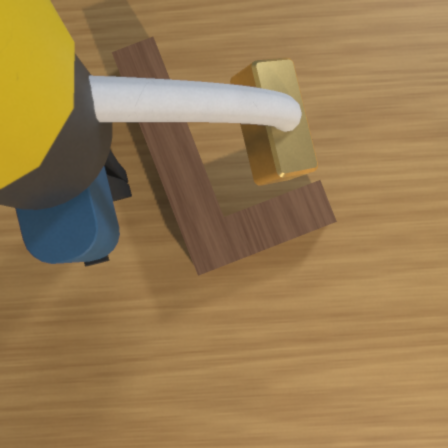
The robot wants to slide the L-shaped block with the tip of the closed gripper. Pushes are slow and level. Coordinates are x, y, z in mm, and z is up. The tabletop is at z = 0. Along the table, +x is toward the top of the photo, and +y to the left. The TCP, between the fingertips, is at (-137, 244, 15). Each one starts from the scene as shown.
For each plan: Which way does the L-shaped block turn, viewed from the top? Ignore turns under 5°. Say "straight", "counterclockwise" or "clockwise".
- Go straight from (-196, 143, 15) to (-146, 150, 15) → counterclockwise
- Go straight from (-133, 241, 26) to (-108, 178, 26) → clockwise
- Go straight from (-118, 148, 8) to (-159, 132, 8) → clockwise
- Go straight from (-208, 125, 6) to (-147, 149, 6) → counterclockwise
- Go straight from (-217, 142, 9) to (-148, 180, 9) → straight
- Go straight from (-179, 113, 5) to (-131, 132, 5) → counterclockwise
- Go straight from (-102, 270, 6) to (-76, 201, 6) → clockwise
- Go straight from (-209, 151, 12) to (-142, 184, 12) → straight
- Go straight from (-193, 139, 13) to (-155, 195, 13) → clockwise
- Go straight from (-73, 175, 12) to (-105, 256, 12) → counterclockwise
